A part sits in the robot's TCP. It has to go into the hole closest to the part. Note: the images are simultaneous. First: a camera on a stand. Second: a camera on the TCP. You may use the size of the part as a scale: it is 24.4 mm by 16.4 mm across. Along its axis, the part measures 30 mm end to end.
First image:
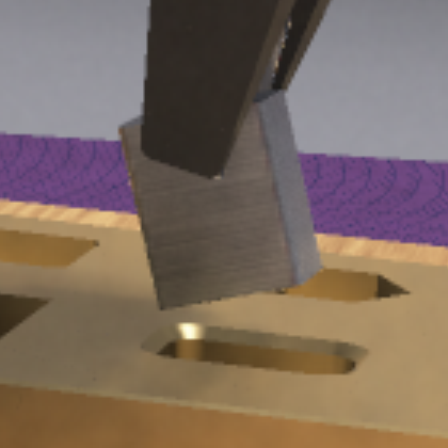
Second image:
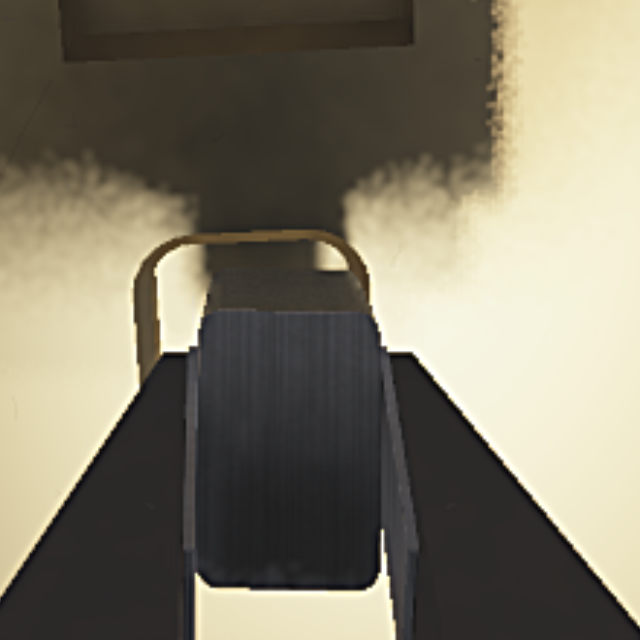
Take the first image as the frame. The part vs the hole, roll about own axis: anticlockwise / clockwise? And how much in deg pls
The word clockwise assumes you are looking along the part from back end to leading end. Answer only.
Clockwise, 3°
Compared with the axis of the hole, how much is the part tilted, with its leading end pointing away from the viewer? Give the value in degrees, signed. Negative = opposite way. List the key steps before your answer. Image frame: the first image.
If it were straight, the part would be seen about 79° from end-on
It's seen about 82° from end-on
Its back end leans 82 - 79 = 3° away from the viewer, so its leading end points toward the viewer
So: -3
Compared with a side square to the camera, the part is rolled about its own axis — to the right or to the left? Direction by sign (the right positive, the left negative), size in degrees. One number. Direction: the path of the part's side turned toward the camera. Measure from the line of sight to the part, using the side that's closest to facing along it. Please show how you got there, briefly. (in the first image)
Across its leading end, its midline runs from [169, 301] to [313, 275]
Square to the camera, that would run from [167, 304] to [315, 272]
So it's rolled about 16° to the left
So: -16
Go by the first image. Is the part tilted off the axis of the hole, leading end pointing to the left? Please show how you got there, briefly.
Leading end at [241, 288]
10 mm back along its center line: [228, 228]
If it were straight, that would be at [246, 227]
The difference has a component of 18.3 px to the left
At about 6.28 px/mm, that's 18.3 / 6.28 = 2.9 mm
Its back end leans asin(2.9 / 10) = 17° that way, so its leading end points to the right
So: No
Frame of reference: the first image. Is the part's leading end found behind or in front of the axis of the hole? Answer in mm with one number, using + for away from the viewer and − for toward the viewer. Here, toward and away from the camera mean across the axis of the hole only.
3.7
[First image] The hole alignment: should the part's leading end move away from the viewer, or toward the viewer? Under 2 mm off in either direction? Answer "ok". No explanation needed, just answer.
Toward
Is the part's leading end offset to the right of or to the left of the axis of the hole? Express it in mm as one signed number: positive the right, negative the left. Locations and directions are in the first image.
-3.1
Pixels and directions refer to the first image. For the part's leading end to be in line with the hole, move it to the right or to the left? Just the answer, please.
Right
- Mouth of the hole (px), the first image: [256, 349]
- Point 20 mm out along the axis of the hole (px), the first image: [266, 226]
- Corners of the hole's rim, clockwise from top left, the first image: [146, 351], [176, 324], [362, 346], [339, 375]
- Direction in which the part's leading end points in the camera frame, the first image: [0.20, 0.96, 0.21]
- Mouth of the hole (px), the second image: [256, 374]
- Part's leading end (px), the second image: [284, 382]
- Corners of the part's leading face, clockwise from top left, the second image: [209, 267], [360, 269], [360, 499], [207, 496]
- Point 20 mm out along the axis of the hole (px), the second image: [258, 470]
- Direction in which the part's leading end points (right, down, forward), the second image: [0.03, 0.08, 1.00]
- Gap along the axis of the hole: 8.9 mm
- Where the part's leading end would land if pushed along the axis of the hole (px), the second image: [282, 343]
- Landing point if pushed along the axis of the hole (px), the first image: [237, 342]
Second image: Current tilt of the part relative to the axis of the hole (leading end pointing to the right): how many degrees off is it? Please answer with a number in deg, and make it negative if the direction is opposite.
0
